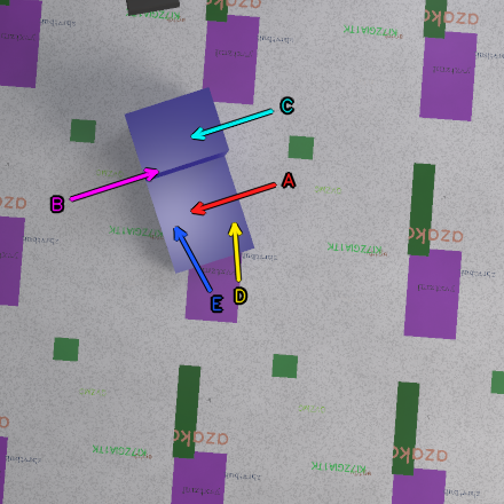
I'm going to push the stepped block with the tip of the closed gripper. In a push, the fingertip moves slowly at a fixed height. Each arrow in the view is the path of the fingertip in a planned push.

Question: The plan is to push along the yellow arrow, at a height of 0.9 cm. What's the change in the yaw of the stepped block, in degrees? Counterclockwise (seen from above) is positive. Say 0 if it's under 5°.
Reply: 9
